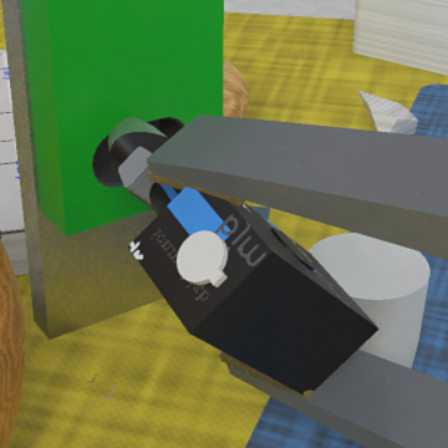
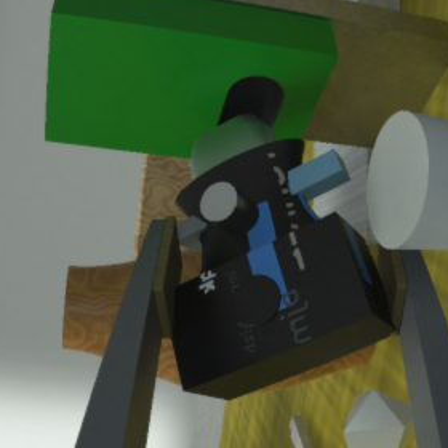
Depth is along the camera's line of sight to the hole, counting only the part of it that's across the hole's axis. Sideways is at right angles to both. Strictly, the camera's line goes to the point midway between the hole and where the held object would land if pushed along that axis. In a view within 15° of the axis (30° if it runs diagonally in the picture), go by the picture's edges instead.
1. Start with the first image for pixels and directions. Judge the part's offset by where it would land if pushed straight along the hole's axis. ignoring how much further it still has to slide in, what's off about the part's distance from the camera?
it's too close
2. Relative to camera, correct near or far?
Far
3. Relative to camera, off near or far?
Near
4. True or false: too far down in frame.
False
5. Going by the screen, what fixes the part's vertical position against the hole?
Bring it lower
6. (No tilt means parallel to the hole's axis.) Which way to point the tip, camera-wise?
Away from the camera.
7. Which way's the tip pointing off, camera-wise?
Toward the camera.
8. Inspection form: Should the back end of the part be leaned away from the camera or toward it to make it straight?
The back end should be leaned 6° toward the camera.
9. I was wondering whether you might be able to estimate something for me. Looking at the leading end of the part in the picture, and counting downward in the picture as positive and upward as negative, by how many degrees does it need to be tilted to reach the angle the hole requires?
+10°
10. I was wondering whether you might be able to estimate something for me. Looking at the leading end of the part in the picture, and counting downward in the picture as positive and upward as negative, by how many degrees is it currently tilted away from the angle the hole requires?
-10°
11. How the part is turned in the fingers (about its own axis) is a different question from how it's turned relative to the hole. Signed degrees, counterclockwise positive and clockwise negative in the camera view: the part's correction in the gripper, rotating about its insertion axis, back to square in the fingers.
-26°
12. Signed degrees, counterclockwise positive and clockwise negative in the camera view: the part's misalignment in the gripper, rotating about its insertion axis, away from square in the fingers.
26°
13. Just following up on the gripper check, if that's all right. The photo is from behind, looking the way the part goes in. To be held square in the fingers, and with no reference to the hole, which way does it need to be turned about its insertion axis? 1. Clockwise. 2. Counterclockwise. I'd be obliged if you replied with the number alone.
1
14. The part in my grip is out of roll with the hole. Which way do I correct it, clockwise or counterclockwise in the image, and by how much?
Counterclockwise, by 46°.
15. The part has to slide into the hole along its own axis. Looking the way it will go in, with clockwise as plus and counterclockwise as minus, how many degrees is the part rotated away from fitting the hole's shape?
+46°
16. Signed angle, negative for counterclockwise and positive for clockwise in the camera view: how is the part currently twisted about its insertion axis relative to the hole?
46°
